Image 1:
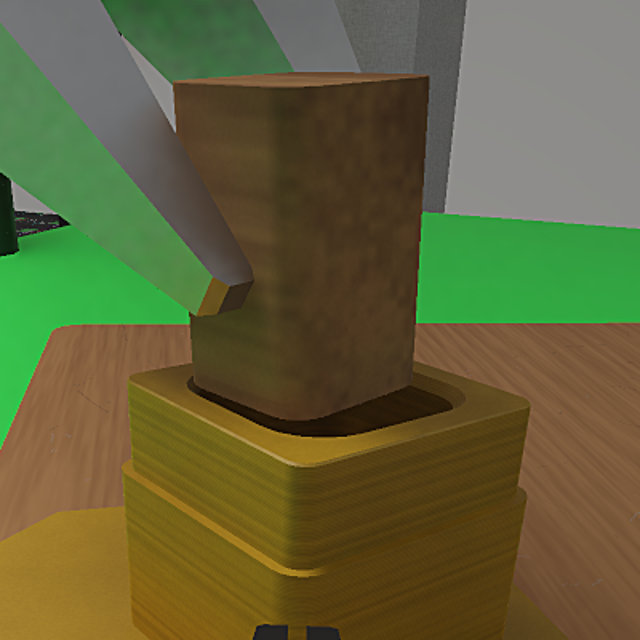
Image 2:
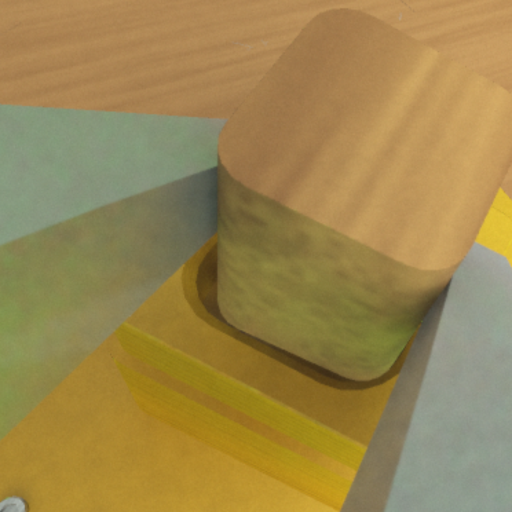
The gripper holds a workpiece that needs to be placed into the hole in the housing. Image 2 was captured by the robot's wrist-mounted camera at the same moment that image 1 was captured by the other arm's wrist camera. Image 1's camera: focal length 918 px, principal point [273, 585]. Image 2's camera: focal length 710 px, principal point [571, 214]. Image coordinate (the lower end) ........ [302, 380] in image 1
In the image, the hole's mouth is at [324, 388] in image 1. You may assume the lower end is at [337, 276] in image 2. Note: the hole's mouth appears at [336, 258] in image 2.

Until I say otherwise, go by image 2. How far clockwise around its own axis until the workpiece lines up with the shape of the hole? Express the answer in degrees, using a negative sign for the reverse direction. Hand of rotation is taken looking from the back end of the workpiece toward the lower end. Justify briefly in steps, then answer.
Across its lower end, its midline runs from [254, 237] to [417, 314]
Matched to the hole, that would run from [258, 232] to [414, 320]
So it's rolled about 4° anticlockwise
Answer: 4

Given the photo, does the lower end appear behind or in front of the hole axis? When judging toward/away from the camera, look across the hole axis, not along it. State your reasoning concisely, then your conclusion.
Image 2: lower end at [337, 276], hole at [336, 258]
Image 1: lower end at [302, 380], hole at [324, 388]
Let g be the gap along the axis, d the offset away from image 2's camera, and s the offset to the right in image 2
s ≈ 0.9 mm
In image 2 it looks -3.3 mm out along the axis: 0.44 g + 0.9 d - 0.01 s = -3.3
In image 1 it looks 1.4 mm out along the axis: 0.95 g - 0.14 d - 0.27 s = 1.4
Solving: g = 1.1 mm, d = -4.2 mm
Answer: in front

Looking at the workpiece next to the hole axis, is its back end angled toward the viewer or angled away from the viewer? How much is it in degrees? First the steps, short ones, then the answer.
If it were straight, the workpiece would be seen about 25° from end-on
It's seen about 24° from end-on
Its back end leans 25 - 24 = 1° toward the viewer, so its lower end points away from the viewer
Answer: toward, 1°

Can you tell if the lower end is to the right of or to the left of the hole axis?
right

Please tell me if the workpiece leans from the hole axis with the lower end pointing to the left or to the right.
left

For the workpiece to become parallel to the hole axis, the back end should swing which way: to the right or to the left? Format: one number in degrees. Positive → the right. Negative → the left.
-3
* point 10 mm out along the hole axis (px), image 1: [327, 333]
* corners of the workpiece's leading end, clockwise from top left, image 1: [180, 380], [306, 343], [426, 379], [297, 426]
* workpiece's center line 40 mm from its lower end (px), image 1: [300, 136]
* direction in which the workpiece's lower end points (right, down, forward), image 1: [0.02, 0.85, 0.52]
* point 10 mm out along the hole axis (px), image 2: [340, 233]
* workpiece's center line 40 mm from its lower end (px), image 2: [377, 162]
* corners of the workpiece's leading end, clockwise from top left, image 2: [300, 172], [450, 247], [379, 392], [201, 312]
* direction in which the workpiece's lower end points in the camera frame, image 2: [-0.40, 0.46, 0.80]
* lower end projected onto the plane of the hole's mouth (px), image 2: [337, 279]
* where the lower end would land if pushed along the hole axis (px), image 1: [302, 385]

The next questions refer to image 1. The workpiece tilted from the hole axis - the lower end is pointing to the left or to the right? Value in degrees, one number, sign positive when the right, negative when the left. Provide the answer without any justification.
2

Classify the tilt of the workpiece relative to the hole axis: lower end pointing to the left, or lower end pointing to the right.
right
